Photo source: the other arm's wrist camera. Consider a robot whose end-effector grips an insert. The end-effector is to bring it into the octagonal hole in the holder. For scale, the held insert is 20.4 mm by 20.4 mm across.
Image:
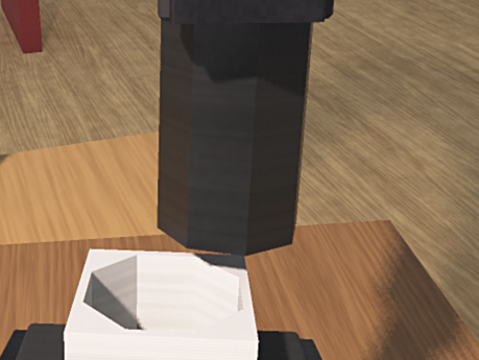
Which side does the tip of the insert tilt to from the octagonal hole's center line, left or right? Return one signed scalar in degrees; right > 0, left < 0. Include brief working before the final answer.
Tip at (227, 224)
30 mm back along its center line: (237, 30)
If it were straight, that would be at (237, 30)
The difference has a component of 0.0 px left
At about 7.09 px/mm, that's 0.0 / 7.09 = 0.0 mm
Its rear end leans asin(0.0 / 30) = 0° that way
=> 0
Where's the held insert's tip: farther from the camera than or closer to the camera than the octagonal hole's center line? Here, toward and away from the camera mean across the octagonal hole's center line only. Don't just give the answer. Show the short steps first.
Tip at (227, 224), octagonal hole at (163, 289)
Gap along the axis ≈ 5.9 mm
Pushed straight in, it lands at (225, 259)
Its miss has a component of 33.0 px farther from the camera
Scale that way ≈ 3.06 px/mm
Offset = 33.0 / 3.06 = 10.8 mm
=> farther
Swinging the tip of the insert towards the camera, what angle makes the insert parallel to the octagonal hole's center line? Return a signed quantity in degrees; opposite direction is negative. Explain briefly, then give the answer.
Tip at (227, 224)
30 mm back along its center line: (237, 30)
If it were straight, that would be at (237, 30)
The difference has a component of 0.0 px closer to the camera
At about 1.03 px/mm, that's 0.0 / 1.03 = 0.0 mm
Its rear end leans asin(0.0 / 30) = 0° that way
=> 0
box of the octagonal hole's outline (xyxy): [84, 254, 242, 332]
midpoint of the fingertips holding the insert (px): (235, 3)
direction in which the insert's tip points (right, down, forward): [-0.01, 0.95, 0.31]
